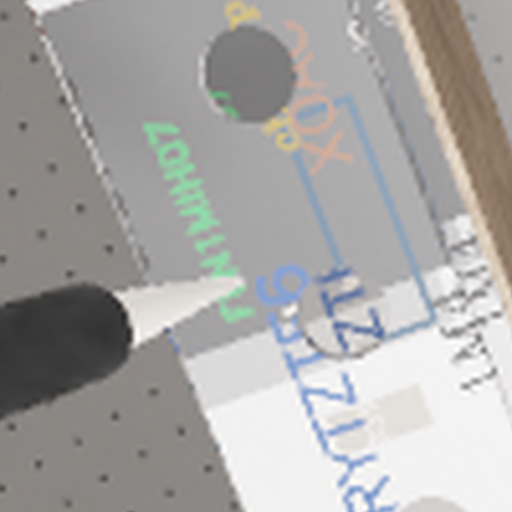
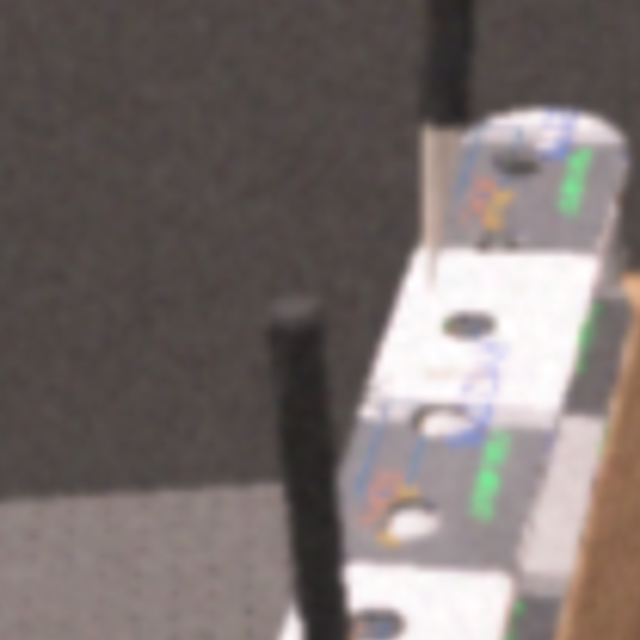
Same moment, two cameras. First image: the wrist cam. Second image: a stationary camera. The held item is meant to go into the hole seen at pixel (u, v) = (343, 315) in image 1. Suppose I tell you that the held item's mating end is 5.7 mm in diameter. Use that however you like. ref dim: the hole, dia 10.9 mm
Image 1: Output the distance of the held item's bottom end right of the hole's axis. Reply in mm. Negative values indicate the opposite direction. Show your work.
Tip at (237, 280), hole at (343, 315)
Gap along the axis ≈ 33.1 mm
Pushed straight in, it lands at (282, 224)
Its miss has a component of 57.0 px left
Scale that way ≈ 8.7 px/mm
Offset = 57.0 / 8.7 = 6.6 mm
Final answer: -6.6

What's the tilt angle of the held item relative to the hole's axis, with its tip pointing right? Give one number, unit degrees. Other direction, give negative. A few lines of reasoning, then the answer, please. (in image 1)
Tip at (237, 280)
50 mm back along its center line: (12, 357)
If it were straight, that would be at (133, 408)
The difference has a component of 119.8 px left
At about 13.23 px/mm, that's 119.8 / 13.23 = 9.1 mm
Its back end leans asin(9.1 / 50) = 10° that way, so its tip points right
Final answer: +10

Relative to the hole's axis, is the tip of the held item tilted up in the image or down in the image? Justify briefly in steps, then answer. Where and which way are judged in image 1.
Tip at (237, 280)
50 mm back along its center line: (12, 357)
If it were straight, that would be at (133, 408)
The difference has a component of 48.6 px up in the image
At about 12.83 px/mm, that's 48.6 / 12.83 = 3.8 mm
Its back end leans asin(3.8 / 50) = 4° that way, so its tip points down in the image
Final answer: down

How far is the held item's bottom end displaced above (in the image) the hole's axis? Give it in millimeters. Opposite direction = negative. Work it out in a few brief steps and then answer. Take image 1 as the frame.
Tip at (237, 280), hole at (343, 315)
Gap along the axis ≈ 33.1 mm
Pushed straight in, it lands at (282, 224)
Its miss has a component of 90.8 px up in the image
Scale that way ≈ 8.57 px/mm
Offset = 90.8 / 8.57 = 10.6 mm
Final answer: +10.6
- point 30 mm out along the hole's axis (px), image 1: (311, 376)
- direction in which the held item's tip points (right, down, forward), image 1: [0.16, -0.20, 0.97]
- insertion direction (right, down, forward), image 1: [-0.02, -0.28, 0.96]
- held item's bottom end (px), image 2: (430, 291)
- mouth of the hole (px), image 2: (440, 417)
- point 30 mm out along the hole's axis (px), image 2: (428, 267)
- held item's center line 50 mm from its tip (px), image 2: (448, 44)
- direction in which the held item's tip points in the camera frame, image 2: [0.02, 0.77, 0.63]
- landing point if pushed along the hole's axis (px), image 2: (442, 458)

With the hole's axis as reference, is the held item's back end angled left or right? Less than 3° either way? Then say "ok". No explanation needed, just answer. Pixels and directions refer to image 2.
right
